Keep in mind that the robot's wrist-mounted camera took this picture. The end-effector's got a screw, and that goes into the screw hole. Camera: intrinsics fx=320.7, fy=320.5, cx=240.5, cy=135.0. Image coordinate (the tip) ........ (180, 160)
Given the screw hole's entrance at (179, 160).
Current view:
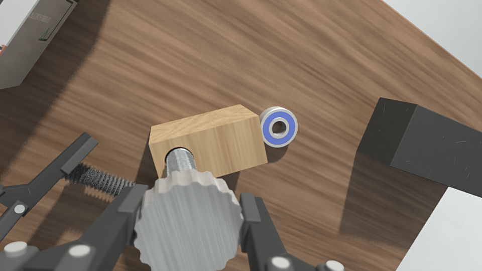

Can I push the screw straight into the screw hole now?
Yes. It's lined up and straight, so push it straight in.
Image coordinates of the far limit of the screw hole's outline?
(181, 174)
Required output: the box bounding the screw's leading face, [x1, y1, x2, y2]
[167, 149, 192, 172]
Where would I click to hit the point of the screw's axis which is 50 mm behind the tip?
(185, 196)
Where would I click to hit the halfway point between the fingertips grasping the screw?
(193, 203)
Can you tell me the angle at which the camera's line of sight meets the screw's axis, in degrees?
18.3 degrees
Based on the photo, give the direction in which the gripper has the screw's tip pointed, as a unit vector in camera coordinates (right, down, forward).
[-0.23, -0.24, 0.94]
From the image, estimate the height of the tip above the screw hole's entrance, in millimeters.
0.8 mm
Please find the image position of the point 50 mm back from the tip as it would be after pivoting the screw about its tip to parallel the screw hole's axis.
(185, 196)
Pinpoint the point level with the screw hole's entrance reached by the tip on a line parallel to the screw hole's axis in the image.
(179, 160)
